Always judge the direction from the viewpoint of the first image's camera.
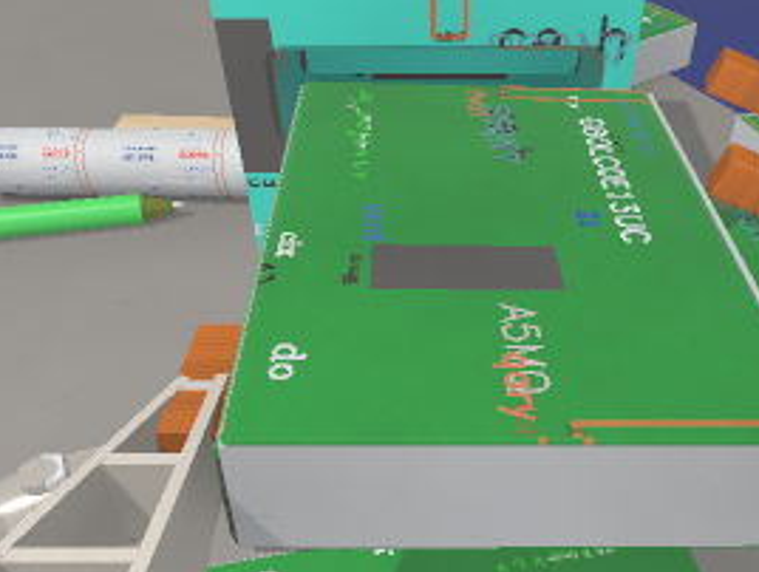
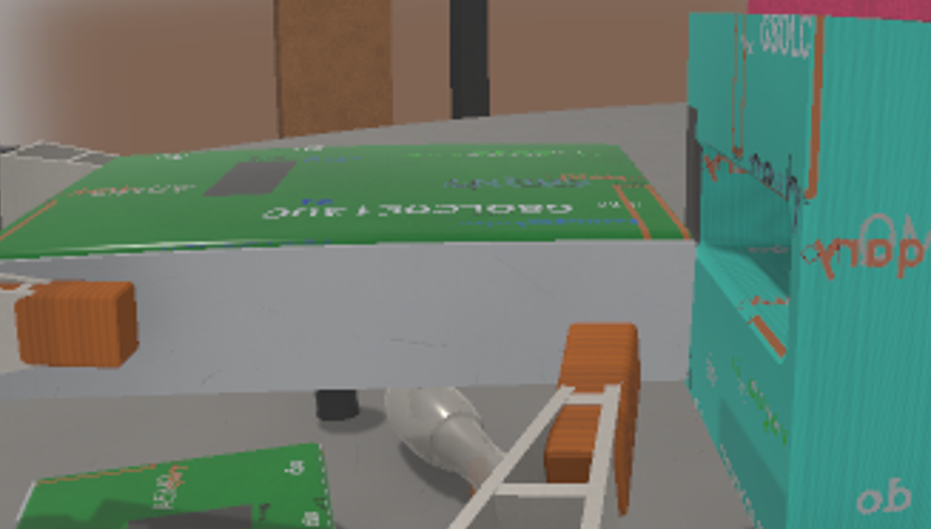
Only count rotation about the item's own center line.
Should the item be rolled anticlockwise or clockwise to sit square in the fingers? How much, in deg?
Anticlockwise, 2°
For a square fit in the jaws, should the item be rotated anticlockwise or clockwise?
Anticlockwise
